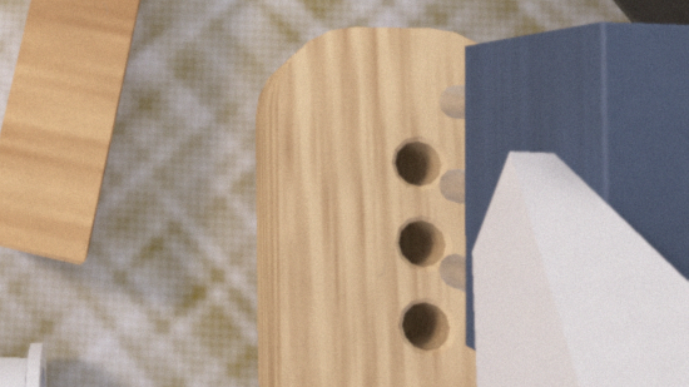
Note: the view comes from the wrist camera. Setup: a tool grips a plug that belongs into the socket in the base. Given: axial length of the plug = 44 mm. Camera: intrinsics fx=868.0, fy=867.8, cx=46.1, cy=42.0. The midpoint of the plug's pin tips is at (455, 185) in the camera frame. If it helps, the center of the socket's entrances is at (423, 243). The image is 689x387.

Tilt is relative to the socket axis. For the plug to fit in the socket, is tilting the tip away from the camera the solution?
Yes
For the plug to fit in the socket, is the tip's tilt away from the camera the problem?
No
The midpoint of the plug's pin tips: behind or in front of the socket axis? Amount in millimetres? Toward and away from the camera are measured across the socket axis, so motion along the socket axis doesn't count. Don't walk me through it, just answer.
behind, 2.6 mm
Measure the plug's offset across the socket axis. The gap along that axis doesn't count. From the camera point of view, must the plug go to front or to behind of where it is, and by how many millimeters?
To front, 2.6 mm
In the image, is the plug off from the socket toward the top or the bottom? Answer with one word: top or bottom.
top
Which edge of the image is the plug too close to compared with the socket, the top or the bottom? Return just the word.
top
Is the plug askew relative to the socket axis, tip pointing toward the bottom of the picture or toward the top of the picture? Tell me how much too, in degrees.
up, 6.2°
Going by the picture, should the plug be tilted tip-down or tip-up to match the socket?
tip-down
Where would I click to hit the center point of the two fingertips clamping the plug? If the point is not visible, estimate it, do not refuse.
(587, 200)
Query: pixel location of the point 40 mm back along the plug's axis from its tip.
(645, 216)
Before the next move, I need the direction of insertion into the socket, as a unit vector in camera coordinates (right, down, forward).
[0.07, 0.19, 0.98]
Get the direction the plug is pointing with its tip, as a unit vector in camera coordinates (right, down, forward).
[0.00, 0.09, 1.00]
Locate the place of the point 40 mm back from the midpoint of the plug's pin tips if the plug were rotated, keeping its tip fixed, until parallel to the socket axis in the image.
(611, 172)
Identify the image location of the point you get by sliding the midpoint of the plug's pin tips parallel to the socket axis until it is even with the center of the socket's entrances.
(436, 187)
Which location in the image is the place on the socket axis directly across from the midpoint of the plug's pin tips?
(441, 245)
